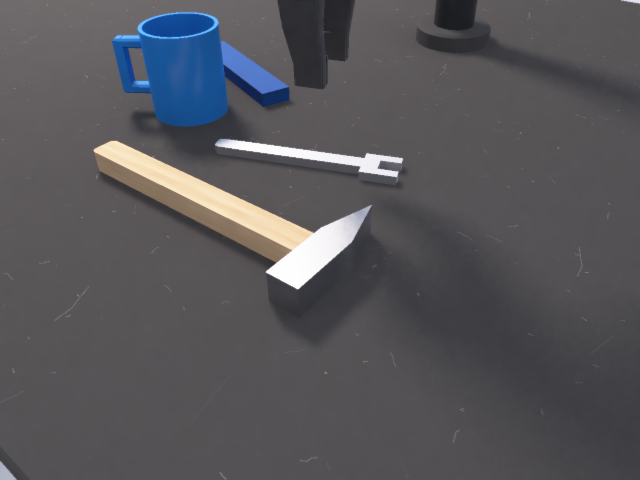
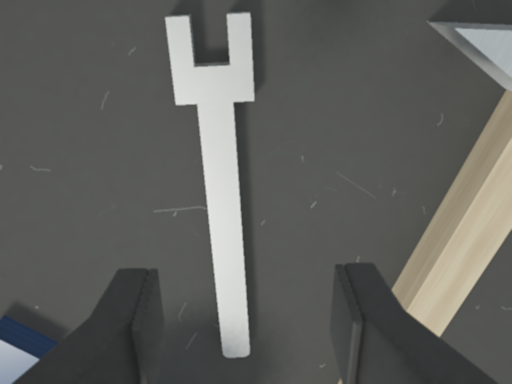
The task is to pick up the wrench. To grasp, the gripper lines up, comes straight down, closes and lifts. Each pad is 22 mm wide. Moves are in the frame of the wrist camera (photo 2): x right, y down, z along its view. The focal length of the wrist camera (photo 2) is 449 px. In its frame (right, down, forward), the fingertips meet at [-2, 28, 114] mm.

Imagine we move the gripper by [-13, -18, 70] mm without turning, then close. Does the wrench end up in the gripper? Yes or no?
No

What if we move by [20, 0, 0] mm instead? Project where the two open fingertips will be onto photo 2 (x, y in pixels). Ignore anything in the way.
[242, 303] and [411, 298]

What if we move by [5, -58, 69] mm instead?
[209, 119] and [315, 117]
